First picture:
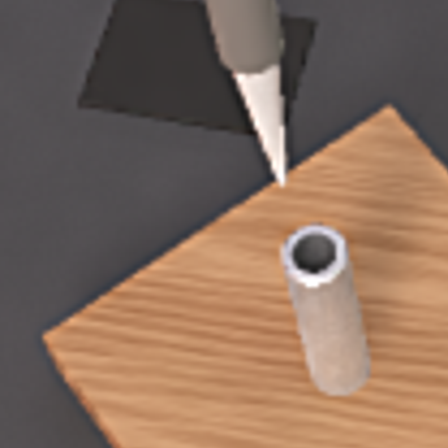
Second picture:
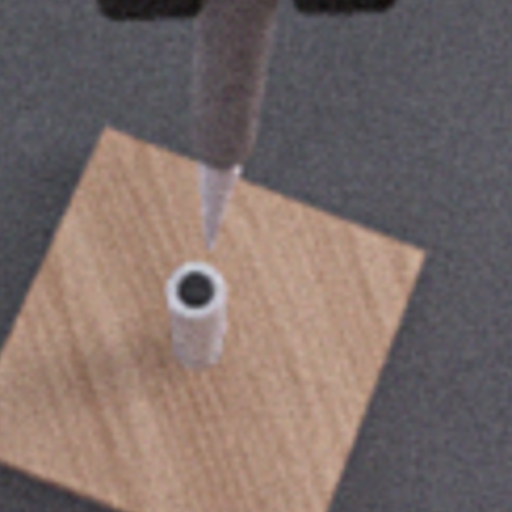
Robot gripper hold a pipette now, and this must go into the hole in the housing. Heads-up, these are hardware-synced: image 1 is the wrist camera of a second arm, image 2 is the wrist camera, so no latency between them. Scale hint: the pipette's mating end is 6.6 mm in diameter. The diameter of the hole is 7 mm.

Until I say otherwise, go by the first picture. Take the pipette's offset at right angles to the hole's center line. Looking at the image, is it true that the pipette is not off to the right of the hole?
Yes

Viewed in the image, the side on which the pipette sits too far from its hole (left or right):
Left

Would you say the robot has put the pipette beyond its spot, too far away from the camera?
No

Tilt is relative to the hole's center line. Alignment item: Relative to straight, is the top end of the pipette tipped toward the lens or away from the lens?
The top end is tipped 4° toward the lens.

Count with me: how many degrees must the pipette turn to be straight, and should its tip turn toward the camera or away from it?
4 degrees, toward the camera.

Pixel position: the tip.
[282, 179]

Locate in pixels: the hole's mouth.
[314, 253]

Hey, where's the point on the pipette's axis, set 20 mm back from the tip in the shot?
[267, 113]

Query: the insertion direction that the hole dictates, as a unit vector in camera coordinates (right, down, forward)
[0.04, 0.55, 0.83]

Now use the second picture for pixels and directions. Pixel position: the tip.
[209, 246]

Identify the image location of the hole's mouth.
[195, 290]

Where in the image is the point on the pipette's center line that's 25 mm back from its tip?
[216, 182]

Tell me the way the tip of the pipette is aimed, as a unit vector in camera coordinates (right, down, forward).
[-0.07, 0.29, 0.95]

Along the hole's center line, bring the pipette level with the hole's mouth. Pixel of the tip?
[209, 292]

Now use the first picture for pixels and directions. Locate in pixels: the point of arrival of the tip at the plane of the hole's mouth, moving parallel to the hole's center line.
[303, 264]

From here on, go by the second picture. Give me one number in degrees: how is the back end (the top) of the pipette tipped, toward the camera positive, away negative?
-3°
